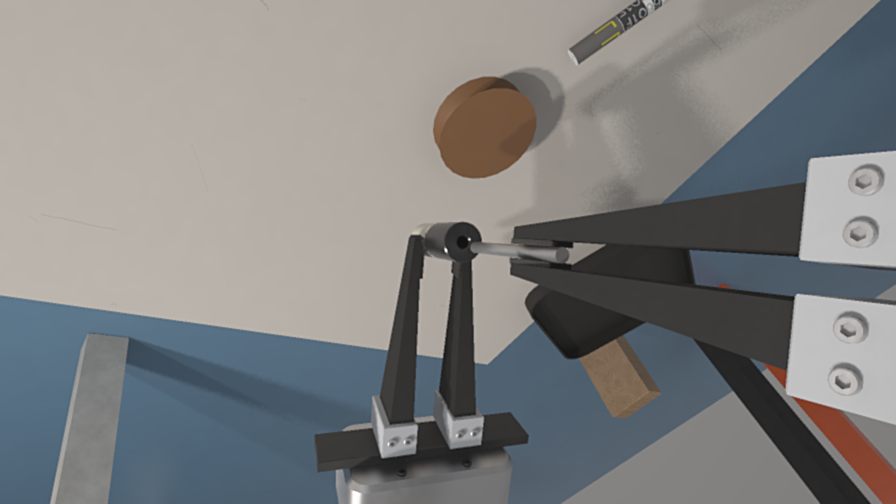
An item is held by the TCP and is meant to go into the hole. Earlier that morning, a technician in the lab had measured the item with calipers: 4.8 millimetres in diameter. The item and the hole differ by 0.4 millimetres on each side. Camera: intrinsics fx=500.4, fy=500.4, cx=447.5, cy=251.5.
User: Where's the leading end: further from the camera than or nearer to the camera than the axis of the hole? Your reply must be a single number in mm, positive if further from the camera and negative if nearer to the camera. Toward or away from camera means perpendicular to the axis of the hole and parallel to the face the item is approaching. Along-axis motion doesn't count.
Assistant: 4.8
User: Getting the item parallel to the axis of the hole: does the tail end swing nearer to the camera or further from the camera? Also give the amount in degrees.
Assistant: 0°
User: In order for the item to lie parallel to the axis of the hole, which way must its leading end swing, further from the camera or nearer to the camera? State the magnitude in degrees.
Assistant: 0°
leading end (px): (475, 247)
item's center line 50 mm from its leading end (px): (532, 252)
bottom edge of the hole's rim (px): (462, 248)
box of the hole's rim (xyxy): [457, 235, 469, 248]
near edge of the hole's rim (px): (457, 241)
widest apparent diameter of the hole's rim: 13 px
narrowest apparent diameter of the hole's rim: 12 px
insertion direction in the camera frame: [-0.32, -0.04, 0.94]
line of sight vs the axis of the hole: 21°
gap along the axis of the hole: 2.1 mm
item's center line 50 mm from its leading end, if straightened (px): (532, 252)
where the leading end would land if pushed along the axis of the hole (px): (473, 247)
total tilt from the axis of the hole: 0°
